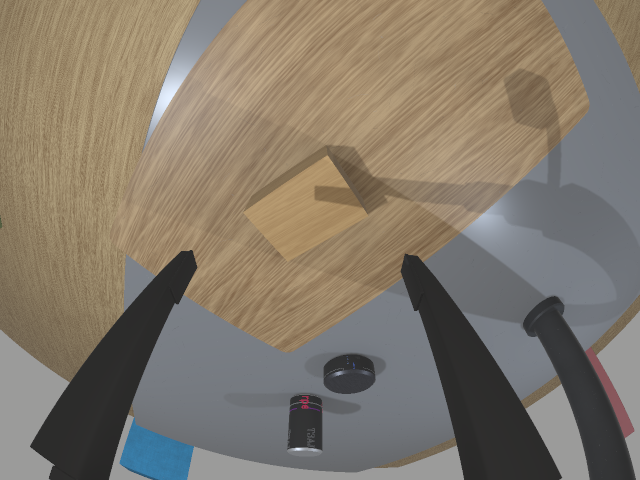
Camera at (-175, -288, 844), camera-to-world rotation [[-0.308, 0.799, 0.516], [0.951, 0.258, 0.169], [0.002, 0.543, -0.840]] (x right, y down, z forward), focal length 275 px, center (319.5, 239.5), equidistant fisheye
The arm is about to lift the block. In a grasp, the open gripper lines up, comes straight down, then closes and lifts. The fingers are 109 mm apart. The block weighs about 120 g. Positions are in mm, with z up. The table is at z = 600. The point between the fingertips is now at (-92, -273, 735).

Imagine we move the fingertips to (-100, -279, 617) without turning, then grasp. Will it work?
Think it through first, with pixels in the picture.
Open fingertips: (241, 169) and (365, 170)
Their height above the table: 17 mm
Way in: clear.
The fingers overlap it by 18 mm from their tips.
They meet a corner or a slope.
That's too steep for friction to hold.
Answer: No
